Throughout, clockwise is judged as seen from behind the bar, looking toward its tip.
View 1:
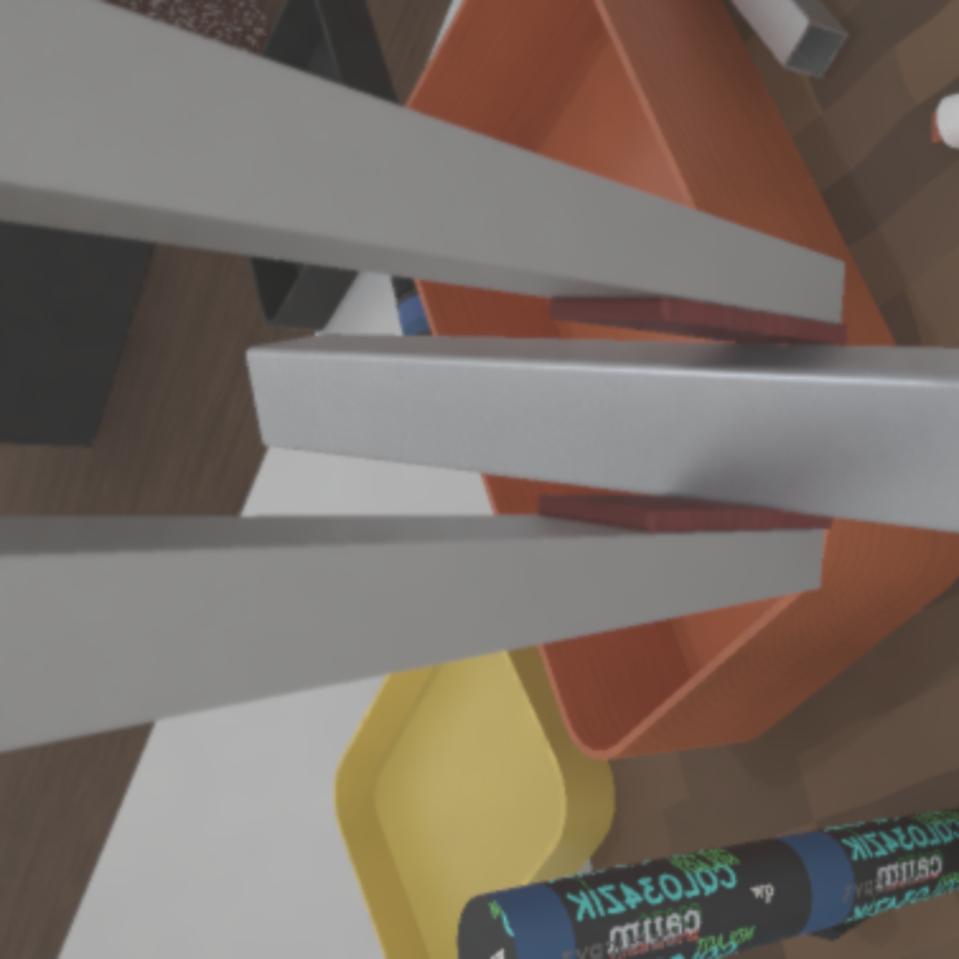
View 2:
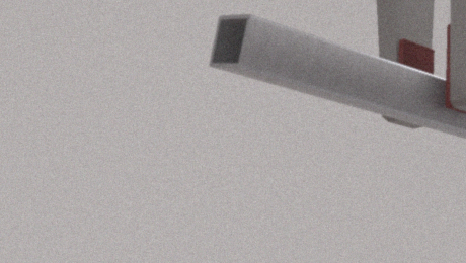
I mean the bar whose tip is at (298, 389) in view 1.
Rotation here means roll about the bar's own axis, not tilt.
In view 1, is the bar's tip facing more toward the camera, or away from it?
Away

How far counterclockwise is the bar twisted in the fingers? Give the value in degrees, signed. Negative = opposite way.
14

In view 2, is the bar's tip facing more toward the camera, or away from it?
Toward
